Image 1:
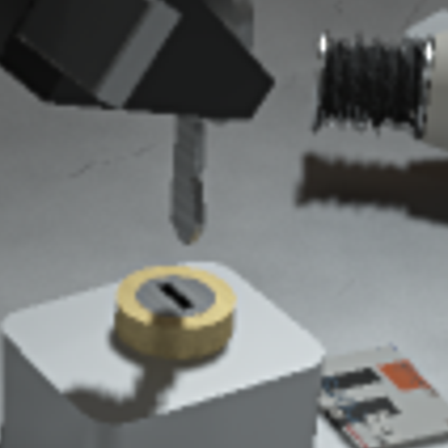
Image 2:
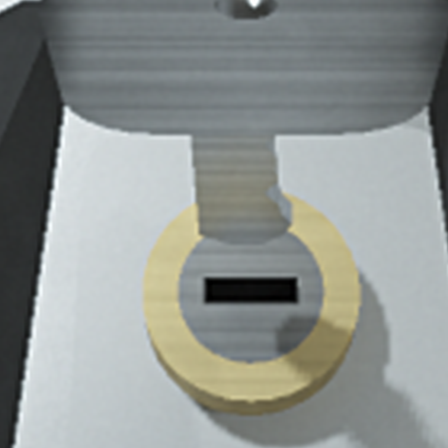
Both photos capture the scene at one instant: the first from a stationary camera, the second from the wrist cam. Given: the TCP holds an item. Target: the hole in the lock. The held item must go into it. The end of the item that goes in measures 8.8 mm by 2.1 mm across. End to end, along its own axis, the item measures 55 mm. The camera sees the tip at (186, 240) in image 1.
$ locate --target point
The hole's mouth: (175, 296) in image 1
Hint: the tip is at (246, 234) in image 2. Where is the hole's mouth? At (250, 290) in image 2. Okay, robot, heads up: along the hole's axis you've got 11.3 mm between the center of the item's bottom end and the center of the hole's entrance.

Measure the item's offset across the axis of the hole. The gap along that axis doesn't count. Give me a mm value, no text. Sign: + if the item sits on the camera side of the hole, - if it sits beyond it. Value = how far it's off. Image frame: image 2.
-2

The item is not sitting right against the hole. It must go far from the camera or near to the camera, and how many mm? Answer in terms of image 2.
Near to the camera, by 2 mm.

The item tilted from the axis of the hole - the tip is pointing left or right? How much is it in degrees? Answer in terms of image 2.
0°
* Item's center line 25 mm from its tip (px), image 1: (194, 119)
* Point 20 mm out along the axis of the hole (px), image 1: (181, 203)
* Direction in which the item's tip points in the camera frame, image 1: [0.06, 0.83, 0.55]
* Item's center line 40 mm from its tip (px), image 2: (246, 49)
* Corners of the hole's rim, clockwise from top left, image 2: (203, 276), (298, 276), (298, 304), (203, 304)
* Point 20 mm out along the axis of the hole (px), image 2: (251, 224)
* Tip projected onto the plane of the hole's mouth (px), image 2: (246, 271)
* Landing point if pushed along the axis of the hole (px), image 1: (183, 292)
